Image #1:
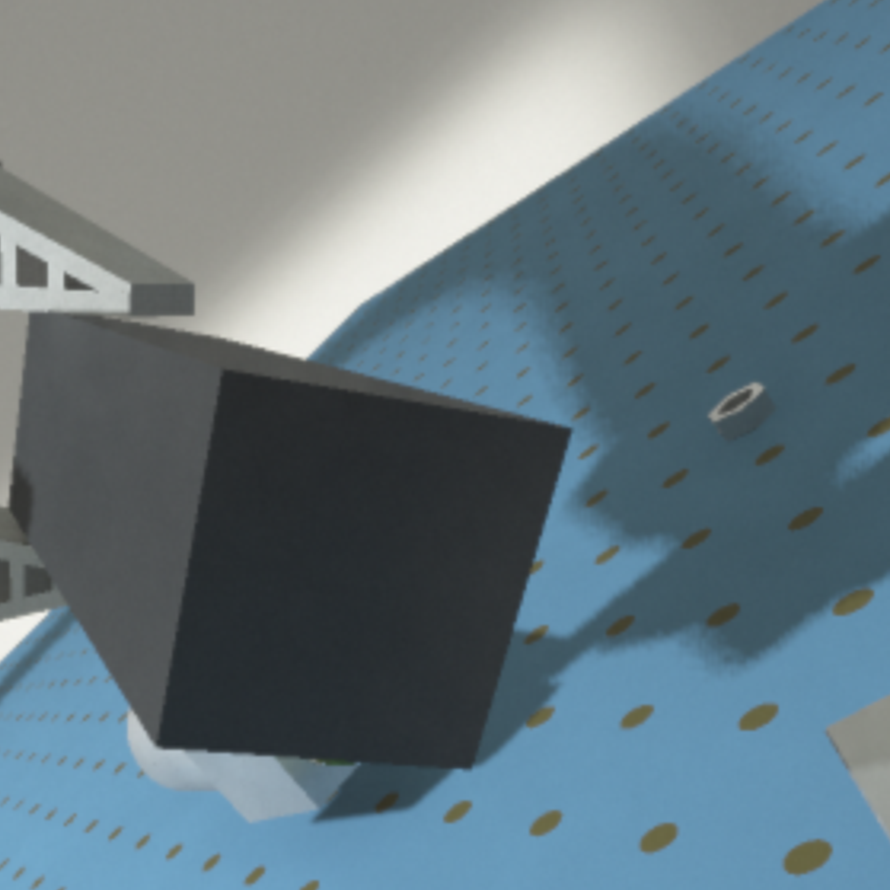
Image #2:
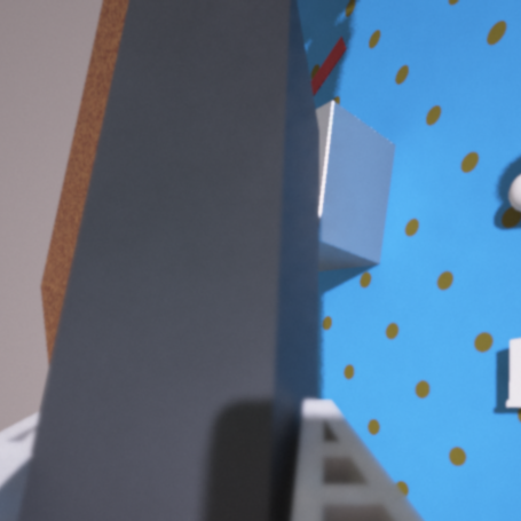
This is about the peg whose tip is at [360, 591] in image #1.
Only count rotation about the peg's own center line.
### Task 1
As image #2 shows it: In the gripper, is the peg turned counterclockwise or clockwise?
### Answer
Counterclockwise
